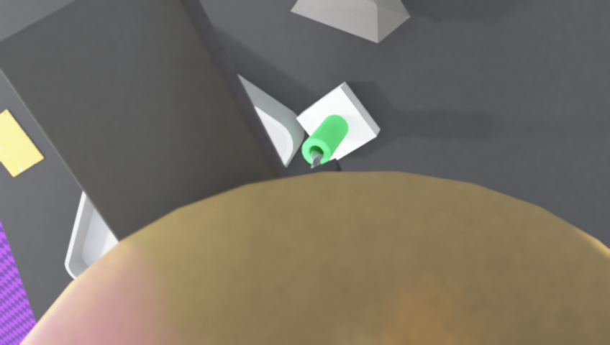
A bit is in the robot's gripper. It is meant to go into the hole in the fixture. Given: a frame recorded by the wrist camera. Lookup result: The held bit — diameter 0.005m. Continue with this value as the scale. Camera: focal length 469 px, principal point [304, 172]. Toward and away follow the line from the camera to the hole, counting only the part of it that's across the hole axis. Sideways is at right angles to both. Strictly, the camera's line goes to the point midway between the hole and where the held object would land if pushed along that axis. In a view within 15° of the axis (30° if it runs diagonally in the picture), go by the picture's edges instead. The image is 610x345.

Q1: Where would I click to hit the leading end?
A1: [317, 155]
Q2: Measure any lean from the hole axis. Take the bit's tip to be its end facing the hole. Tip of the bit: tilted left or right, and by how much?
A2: Left by 11.7°
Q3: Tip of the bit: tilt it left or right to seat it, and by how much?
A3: Right by 11.7°
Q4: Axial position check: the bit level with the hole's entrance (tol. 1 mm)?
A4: yes
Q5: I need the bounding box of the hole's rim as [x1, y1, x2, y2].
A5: [308, 145, 323, 159]
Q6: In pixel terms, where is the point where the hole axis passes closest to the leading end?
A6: [315, 153]
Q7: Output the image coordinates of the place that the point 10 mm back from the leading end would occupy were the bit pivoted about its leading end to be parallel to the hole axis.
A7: [308, 167]
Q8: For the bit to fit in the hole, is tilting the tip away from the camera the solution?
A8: No
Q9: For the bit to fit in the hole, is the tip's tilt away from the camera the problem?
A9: Yes
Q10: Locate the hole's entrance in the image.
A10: [316, 152]
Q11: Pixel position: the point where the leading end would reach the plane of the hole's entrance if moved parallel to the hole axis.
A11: [318, 154]
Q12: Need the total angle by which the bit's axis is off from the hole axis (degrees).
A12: 22.8°
